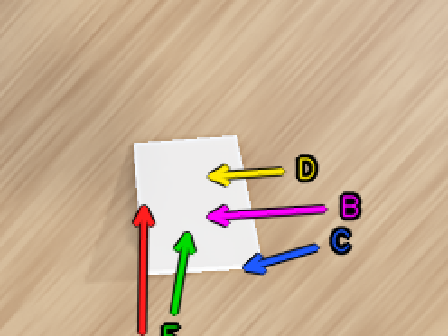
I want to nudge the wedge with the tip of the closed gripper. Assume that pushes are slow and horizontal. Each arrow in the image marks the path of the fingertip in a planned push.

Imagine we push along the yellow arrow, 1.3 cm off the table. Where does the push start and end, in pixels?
From (281, 171) to (211, 176)

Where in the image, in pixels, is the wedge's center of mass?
(193, 216)

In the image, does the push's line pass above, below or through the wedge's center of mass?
Above it

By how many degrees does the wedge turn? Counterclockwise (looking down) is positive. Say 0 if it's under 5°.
21
